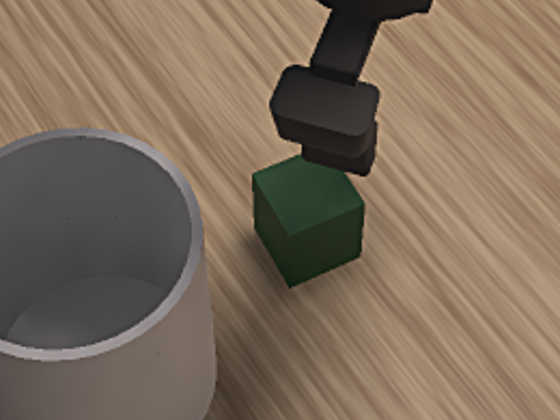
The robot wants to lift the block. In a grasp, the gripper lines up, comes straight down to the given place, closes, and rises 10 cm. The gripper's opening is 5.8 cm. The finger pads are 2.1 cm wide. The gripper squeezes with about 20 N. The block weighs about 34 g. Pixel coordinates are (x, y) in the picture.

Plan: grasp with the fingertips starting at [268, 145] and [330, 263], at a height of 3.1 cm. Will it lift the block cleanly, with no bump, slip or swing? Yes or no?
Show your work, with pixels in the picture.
Way in: clear.
The fingers overlap it by 0.7 cm from their tips.
Width at the pads: 3.1 cm
Once gripped, the pads press on it head-on.
Weight: about 34 g
Center of mass: [307, 216], 0.4 cm horizontally from the middle of where it's gripped
The pads can hold that.
Answer: Yes
